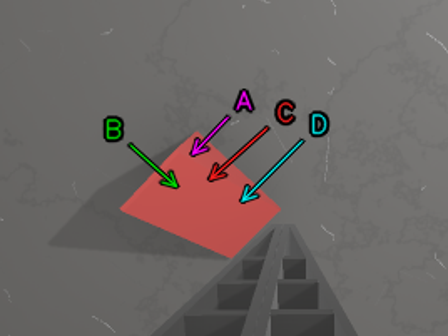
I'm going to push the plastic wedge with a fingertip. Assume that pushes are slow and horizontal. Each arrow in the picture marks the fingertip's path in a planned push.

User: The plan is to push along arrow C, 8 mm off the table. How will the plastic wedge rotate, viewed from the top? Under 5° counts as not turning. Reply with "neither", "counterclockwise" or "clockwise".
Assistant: neither
